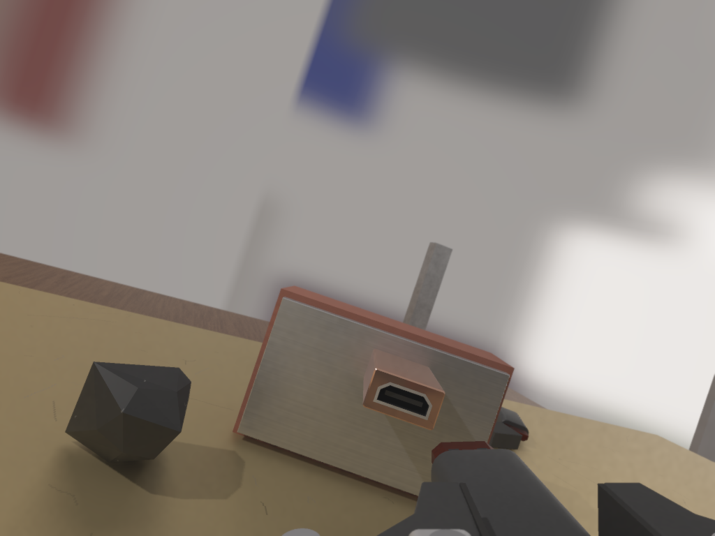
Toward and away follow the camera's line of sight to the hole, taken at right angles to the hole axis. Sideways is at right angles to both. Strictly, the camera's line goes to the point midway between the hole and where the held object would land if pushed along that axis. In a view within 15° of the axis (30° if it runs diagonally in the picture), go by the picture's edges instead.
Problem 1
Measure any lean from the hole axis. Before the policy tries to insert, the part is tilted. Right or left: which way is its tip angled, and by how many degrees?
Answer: Left, 3 degrees
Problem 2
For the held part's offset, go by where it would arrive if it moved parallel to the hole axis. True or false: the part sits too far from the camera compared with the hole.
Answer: True
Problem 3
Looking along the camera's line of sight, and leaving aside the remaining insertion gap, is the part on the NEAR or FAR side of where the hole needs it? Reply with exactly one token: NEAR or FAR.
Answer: FAR
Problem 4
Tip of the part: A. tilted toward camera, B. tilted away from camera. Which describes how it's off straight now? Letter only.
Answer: A
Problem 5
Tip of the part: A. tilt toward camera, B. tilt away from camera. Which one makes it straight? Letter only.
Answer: B
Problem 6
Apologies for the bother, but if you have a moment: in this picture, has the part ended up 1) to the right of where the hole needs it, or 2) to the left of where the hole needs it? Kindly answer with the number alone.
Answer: 1
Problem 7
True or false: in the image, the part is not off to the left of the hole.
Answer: True
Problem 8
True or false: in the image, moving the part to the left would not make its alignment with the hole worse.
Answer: True
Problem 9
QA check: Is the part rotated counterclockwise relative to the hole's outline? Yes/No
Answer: Yes
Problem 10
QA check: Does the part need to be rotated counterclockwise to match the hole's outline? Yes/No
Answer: No
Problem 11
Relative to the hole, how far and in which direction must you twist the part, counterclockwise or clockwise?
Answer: Twist it 19° clockwise.
